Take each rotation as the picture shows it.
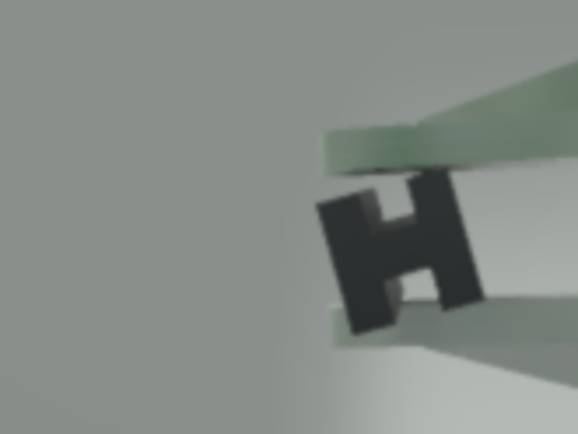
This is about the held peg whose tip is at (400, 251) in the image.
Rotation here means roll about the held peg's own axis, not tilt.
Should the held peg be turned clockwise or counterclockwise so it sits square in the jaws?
Clockwise
